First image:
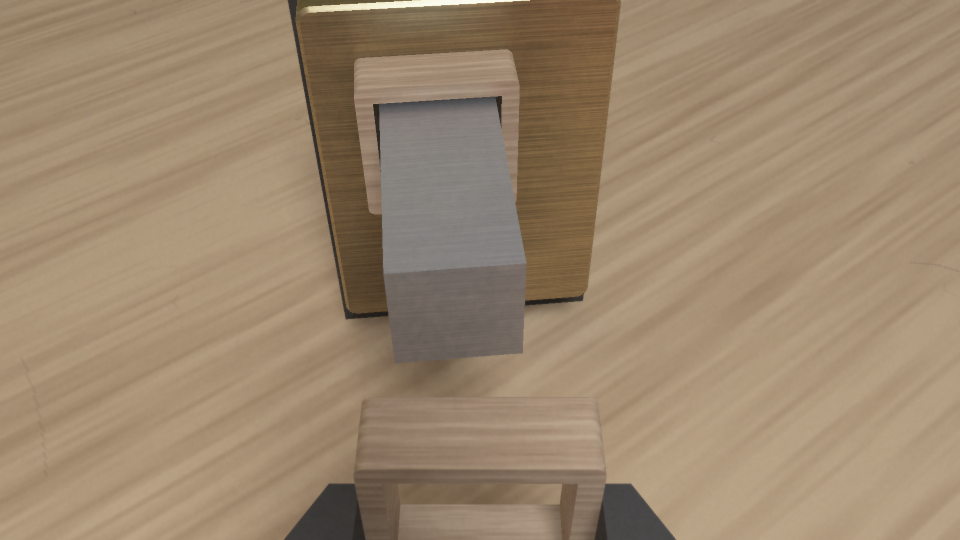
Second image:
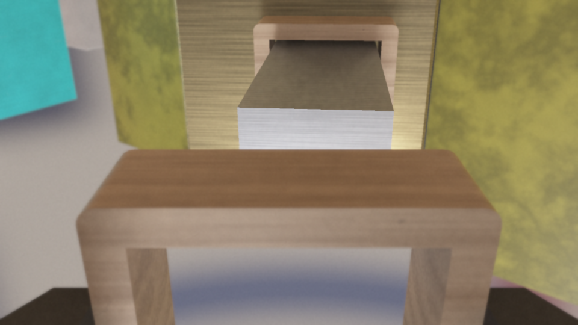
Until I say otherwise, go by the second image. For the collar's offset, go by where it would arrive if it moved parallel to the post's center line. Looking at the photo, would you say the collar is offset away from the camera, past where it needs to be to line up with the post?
No

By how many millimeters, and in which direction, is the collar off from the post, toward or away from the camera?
1 mm toward the camera

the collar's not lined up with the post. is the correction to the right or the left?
to the right

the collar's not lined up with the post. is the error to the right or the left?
to the left

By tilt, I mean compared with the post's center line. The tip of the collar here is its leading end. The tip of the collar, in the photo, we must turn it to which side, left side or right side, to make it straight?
right

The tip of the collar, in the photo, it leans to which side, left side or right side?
left

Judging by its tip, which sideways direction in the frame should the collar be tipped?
Right
